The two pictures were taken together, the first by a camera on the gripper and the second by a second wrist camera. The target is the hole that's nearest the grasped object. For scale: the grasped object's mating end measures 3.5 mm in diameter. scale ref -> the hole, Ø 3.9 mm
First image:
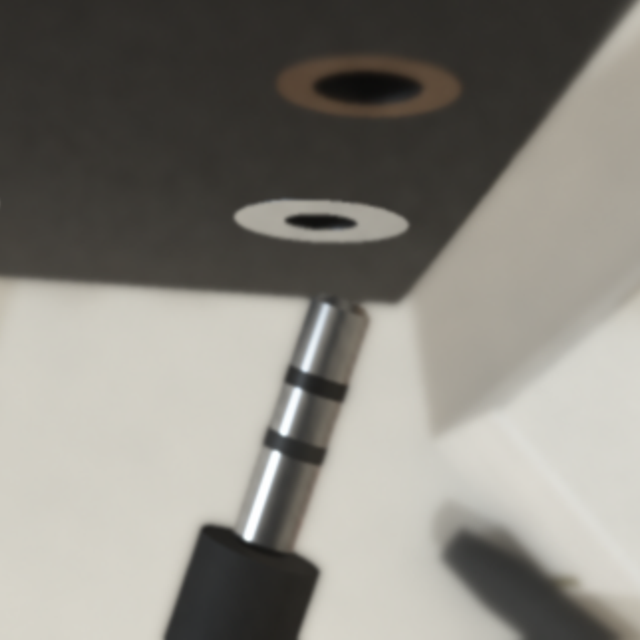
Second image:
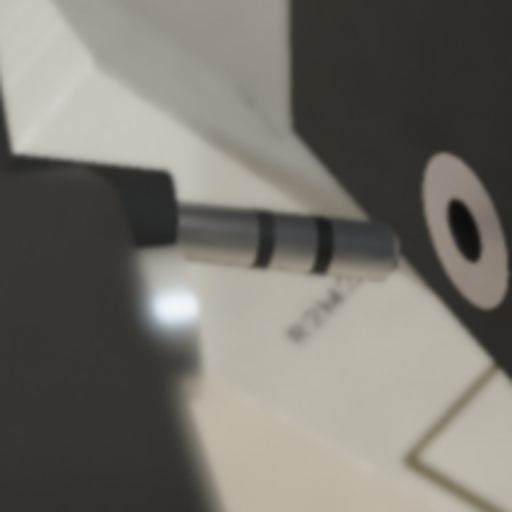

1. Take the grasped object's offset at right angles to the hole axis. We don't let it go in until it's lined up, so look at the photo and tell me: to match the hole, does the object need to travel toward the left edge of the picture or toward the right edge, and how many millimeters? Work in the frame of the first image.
Toward the left edge, 1.4 mm

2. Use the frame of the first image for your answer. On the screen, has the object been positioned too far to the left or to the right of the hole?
It has been positioned too far to the right.

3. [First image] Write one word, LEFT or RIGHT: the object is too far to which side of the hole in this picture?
RIGHT

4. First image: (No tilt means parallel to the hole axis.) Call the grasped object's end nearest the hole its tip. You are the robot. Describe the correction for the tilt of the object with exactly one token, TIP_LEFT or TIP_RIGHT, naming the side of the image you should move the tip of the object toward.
TIP_LEFT

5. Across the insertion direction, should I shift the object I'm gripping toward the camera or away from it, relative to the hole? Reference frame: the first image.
I should shift it toward the camera.

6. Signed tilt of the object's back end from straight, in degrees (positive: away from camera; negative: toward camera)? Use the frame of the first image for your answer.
+12°

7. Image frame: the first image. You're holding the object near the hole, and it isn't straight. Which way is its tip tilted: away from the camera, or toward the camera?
toward
